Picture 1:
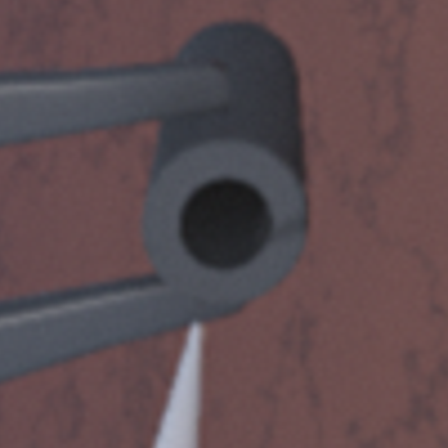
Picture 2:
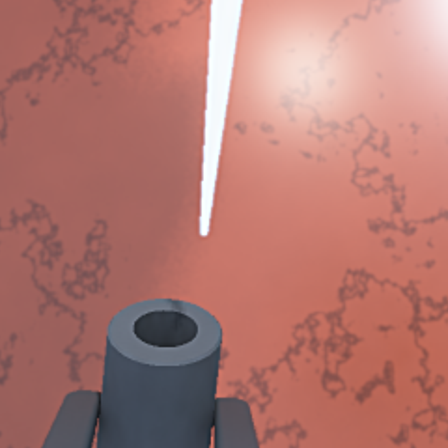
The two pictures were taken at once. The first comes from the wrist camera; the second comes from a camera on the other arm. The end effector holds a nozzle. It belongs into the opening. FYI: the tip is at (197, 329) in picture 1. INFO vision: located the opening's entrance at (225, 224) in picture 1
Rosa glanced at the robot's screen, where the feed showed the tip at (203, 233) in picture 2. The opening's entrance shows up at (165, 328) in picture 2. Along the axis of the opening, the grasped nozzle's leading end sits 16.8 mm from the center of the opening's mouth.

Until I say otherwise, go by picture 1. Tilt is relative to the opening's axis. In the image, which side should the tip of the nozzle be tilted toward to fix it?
Left
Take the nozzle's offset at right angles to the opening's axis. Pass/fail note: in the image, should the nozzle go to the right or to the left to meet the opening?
To the right
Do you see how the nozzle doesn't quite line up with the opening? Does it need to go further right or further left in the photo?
It needs to go further right.
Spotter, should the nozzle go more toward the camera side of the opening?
Yes
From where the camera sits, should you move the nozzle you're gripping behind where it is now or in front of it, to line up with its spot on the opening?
In front
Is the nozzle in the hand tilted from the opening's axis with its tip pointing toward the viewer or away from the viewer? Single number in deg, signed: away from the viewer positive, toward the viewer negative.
0
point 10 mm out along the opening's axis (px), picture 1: (223, 257)
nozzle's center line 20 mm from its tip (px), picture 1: (181, 419)
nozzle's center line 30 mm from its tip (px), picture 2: (223, 36)
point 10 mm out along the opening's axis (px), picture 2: (172, 265)
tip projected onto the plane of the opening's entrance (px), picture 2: (192, 340)
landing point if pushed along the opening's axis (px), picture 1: (203, 266)
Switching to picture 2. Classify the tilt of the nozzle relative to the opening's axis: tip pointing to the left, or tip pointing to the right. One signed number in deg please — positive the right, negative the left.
0
